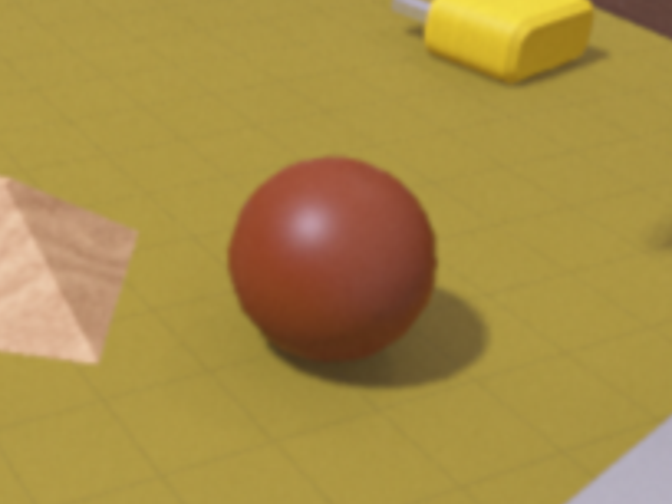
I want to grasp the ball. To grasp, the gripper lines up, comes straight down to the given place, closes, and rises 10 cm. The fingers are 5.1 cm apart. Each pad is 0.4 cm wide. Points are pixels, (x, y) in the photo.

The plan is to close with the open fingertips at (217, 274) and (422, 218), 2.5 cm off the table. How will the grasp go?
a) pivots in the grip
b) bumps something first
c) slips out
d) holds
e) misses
d
